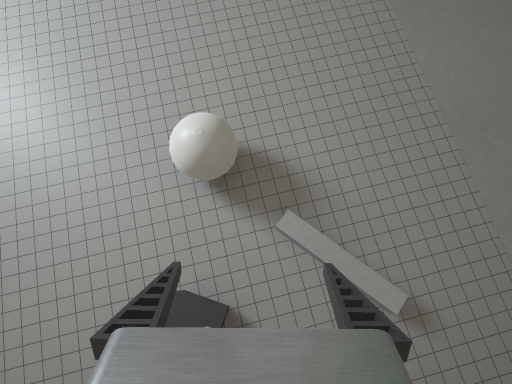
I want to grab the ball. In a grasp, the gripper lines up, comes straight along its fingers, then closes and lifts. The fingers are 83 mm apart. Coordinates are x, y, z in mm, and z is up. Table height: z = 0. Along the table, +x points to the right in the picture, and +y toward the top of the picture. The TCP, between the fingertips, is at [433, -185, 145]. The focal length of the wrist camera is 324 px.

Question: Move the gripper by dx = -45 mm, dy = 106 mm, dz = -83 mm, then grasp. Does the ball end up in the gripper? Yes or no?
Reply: No

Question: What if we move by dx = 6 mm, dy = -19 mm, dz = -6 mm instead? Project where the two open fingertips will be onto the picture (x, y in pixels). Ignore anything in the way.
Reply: [192, 301] and [334, 302]

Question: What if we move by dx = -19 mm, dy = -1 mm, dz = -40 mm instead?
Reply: [166, 271] and [284, 272]
